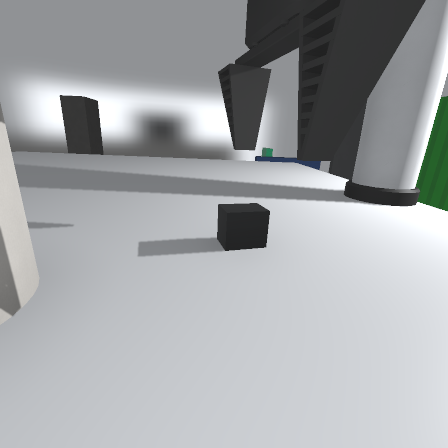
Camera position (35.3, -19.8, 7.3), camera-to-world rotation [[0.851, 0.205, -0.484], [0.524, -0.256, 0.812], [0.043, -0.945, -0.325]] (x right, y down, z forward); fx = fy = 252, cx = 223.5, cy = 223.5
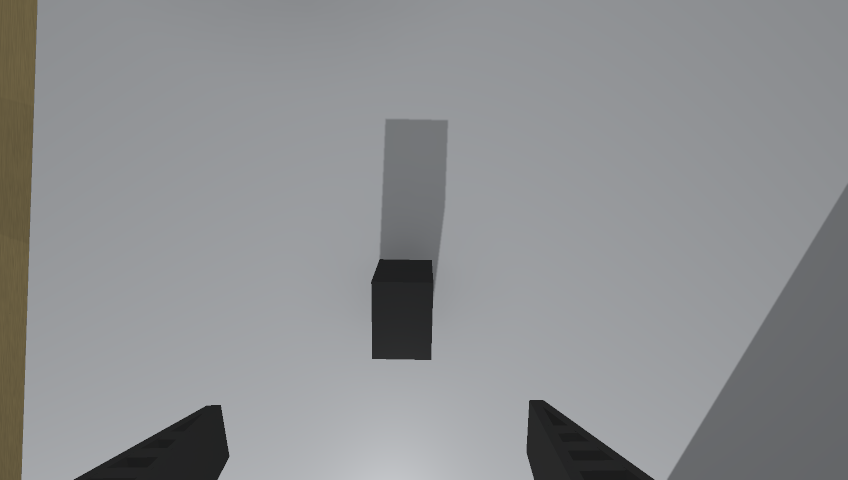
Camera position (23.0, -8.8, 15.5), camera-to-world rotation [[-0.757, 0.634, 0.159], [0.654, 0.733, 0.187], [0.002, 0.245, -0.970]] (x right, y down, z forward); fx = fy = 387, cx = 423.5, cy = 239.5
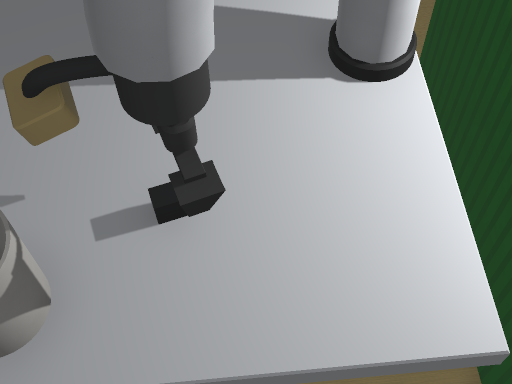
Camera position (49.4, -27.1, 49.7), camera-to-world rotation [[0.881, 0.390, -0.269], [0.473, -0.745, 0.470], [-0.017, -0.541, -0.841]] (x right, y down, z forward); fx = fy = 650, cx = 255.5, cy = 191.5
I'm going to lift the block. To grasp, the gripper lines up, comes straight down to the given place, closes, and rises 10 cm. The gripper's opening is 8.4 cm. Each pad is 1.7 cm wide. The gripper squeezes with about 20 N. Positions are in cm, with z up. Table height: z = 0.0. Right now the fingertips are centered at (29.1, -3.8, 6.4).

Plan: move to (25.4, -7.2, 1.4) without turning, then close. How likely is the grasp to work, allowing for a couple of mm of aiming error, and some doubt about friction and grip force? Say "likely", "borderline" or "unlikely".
unlikely
